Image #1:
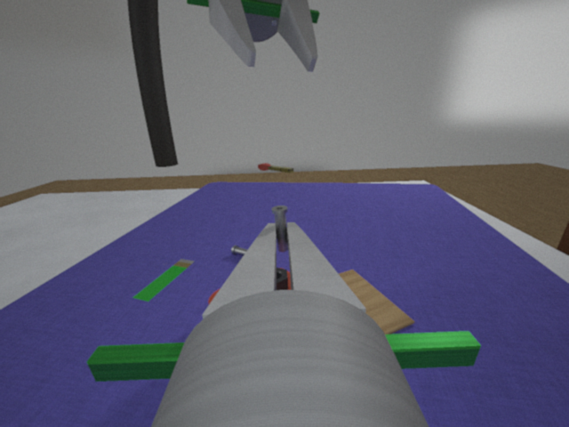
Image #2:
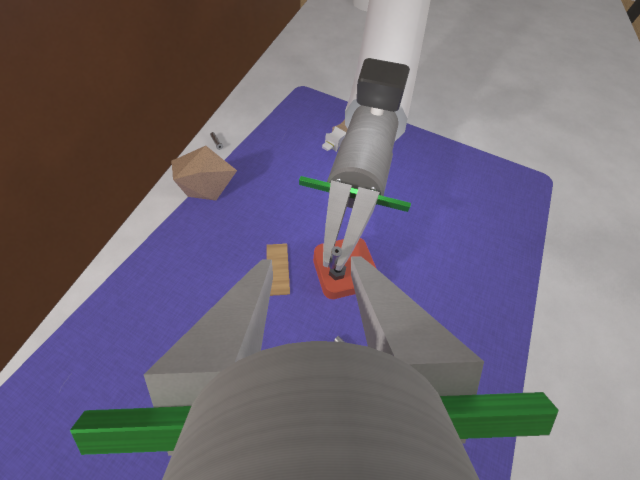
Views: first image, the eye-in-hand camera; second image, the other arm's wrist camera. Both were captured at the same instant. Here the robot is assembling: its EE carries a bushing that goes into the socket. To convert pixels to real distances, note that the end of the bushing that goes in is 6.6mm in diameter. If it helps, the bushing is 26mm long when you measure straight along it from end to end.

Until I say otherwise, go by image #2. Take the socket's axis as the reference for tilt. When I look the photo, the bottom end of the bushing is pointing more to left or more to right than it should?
left

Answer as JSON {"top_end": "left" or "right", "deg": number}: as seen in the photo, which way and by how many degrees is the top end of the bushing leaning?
{"top_end": "right", "deg": 2}

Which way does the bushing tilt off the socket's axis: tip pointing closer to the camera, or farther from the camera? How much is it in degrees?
0°

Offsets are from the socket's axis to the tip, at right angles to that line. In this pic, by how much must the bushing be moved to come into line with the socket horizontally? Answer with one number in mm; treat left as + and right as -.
-5.7 mm

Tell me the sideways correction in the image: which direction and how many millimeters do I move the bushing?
Right, 5.7 mm

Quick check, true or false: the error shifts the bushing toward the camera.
True

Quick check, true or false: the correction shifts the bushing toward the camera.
False

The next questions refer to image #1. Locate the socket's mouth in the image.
(275, 274)

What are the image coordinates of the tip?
(283, 249)

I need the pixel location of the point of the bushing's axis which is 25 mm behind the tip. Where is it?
(279, 210)

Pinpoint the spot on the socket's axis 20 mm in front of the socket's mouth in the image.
(273, 245)

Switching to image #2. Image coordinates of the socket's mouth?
(338, 268)

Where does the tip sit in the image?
(332, 265)

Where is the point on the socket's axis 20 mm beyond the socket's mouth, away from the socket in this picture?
(340, 258)

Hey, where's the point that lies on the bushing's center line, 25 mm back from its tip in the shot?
(336, 251)

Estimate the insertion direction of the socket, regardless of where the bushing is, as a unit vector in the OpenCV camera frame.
[-0.06, 0.52, 0.85]

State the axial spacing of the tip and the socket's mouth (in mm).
13.8 mm

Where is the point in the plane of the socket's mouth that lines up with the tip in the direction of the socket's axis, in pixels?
(330, 272)

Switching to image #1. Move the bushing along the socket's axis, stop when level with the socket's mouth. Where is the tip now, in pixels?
(284, 268)
